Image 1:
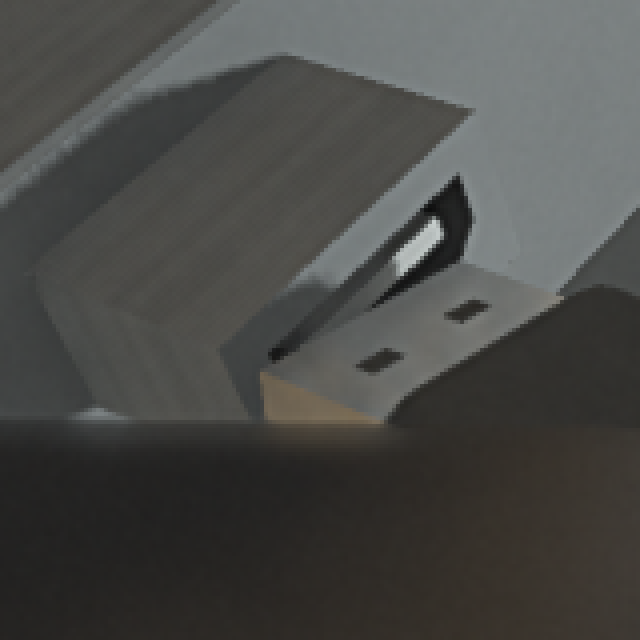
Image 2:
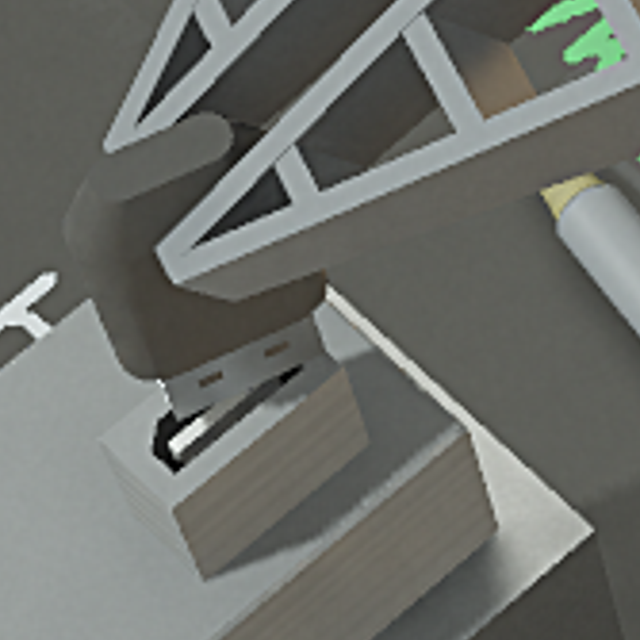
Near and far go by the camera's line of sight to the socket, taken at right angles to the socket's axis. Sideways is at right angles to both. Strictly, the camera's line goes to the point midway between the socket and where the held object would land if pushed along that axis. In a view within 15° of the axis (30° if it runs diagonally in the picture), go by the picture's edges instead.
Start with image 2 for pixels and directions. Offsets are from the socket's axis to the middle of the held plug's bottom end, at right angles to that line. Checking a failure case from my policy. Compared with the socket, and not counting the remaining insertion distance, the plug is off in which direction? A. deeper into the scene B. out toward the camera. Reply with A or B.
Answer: A

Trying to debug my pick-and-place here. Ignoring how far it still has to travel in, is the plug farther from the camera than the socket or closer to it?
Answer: Farther

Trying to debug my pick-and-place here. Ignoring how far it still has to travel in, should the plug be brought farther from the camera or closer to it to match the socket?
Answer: Closer

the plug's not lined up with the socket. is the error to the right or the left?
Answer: to the right

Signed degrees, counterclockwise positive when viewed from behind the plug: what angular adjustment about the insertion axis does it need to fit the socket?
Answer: +17

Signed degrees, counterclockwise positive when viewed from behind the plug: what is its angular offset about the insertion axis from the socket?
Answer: -17
